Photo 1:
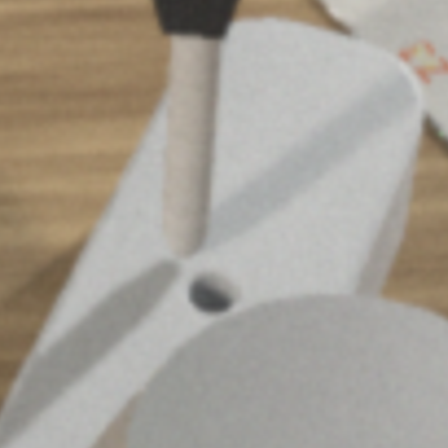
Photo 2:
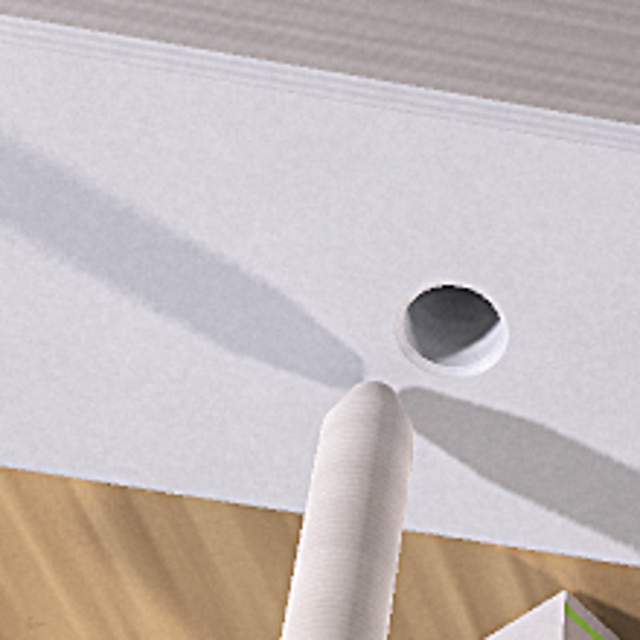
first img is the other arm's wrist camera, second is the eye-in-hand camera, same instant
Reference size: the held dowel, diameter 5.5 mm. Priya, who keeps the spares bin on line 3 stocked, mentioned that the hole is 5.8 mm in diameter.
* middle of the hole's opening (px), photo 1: (212, 291)
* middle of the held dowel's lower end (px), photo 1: (184, 248)
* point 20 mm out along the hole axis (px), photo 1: (222, 176)
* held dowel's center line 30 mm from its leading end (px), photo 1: (195, 67)
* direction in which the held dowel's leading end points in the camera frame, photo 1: [-0.04, 0.69, 0.72]
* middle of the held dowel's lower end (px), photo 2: (373, 401)
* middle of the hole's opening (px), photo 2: (451, 331)
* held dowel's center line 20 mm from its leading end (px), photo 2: (336, 626)
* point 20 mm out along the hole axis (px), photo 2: (423, 550)
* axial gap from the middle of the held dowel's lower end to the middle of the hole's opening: 1.3 mm
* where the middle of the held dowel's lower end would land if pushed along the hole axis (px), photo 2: (375, 388)
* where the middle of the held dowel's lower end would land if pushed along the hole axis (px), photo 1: (183, 255)
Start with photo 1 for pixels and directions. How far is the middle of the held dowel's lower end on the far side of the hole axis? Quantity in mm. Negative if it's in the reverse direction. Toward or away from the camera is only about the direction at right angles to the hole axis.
5.1
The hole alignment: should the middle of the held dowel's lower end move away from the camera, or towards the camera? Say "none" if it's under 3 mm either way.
towards
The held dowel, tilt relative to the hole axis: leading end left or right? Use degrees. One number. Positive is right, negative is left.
0
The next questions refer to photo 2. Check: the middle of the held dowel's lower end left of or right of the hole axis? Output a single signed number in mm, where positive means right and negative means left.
-3.9
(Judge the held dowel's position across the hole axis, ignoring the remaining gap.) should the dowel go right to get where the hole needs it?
yes
